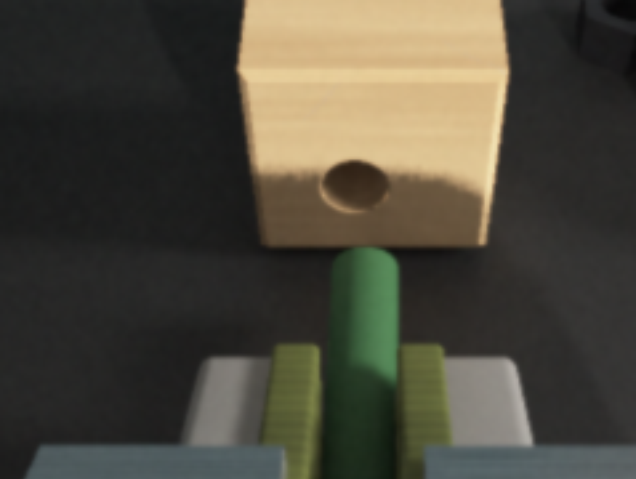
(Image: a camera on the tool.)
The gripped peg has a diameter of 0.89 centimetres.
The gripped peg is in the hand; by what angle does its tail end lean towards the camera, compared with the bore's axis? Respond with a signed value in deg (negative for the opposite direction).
-0.4

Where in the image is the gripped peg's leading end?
(365, 270)

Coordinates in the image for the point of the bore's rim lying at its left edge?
(321, 186)

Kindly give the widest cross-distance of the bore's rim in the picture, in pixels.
66 px

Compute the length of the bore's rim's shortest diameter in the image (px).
50 px

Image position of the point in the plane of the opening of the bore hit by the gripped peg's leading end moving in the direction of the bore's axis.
(365, 196)

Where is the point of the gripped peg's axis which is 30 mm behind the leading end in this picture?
(358, 461)

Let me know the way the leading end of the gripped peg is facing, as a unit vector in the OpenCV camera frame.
[0.02, -0.84, 0.54]

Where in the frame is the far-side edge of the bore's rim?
(354, 211)

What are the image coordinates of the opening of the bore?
(354, 187)

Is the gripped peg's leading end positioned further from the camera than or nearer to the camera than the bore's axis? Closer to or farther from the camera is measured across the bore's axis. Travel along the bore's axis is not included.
Further

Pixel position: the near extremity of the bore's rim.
(355, 161)
